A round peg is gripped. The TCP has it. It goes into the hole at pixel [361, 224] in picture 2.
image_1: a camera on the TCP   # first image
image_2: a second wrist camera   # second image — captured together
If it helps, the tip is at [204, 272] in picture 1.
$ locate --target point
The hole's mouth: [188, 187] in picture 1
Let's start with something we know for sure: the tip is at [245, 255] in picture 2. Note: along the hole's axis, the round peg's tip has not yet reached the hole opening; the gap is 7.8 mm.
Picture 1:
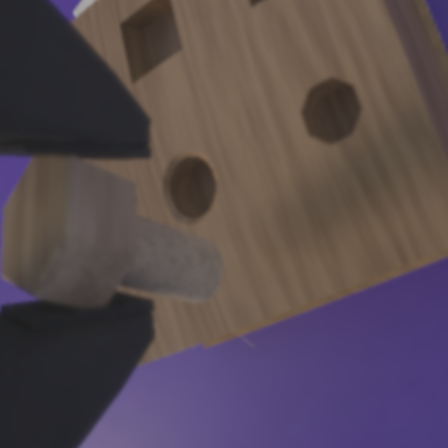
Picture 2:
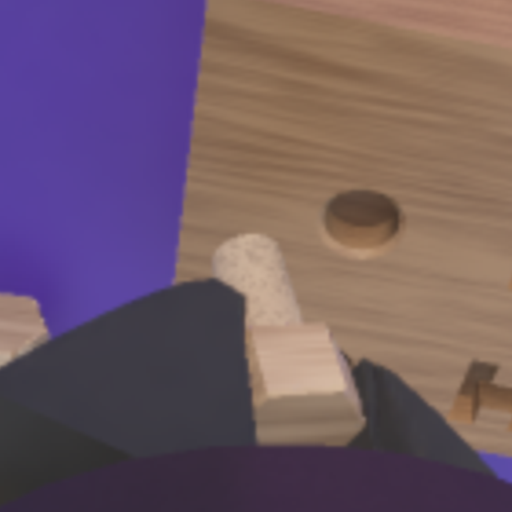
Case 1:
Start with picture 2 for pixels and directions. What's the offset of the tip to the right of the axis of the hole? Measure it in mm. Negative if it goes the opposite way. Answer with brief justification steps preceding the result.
Tip at [245, 255], hole at [361, 224]
Gap along the axis ≈ 7.8 mm
Pushed straight in, it lands at [251, 222]
Its miss has a component of 109.4 px to the left
Scale that way ≈ 6.52 px/mm
Offset = 109.4 / 6.52 = 16.8 mm
So: -16.8

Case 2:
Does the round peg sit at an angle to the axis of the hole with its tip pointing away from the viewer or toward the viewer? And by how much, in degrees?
3° toward

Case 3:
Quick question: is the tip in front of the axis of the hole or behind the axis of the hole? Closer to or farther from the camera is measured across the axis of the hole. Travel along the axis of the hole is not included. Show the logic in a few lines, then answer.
Picture 2: tip at [245, 255], hole at [361, 224]
Picture 1: tip at [204, 272], hole at [188, 187]
Let g be the gap along the axis, d the offset away from picture 2's camera, and s the offset to the right in picture 2
s ≈ -16.8 mm
In picture 2 it looks 5.5 mm out along the axis: 0.62 g + 0.78 d + 0.07 s = 5.5
In picture 1 it looks -2.3 mm out along the axis: 0.65 g - 0.68 d + 0.34 s = -2.3
Solving: g = 7.8 mm, d = 2.4 mm
So: Behind

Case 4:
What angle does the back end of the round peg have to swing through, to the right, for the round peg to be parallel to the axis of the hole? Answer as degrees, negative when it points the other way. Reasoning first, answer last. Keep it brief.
Tip at [245, 255]
30 mm back along its center line: [289, 412]
If it were straight, that would be at [216, 404]
The difference has a component of 72.2 px to the right
At about 7.69 px/mm, that's 72.2 / 7.69 = 9.4 mm
Its back end leans asin(9.4 / 30) = 18° that way, so its tip points to the left
So: -18
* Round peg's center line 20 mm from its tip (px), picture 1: [111, 244]
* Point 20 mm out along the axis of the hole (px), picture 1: [109, 187]
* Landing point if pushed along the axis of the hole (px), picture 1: [231, 266]

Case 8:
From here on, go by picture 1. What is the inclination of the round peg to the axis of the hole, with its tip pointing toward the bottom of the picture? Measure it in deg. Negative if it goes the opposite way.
18

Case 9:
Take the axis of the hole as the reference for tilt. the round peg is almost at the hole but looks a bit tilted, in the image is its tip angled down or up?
its tip is angled down.

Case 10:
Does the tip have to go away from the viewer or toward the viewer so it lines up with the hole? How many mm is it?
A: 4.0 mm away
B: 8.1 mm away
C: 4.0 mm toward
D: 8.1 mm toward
B

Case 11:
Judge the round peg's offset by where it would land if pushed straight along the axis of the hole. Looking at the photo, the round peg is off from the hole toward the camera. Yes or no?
Yes
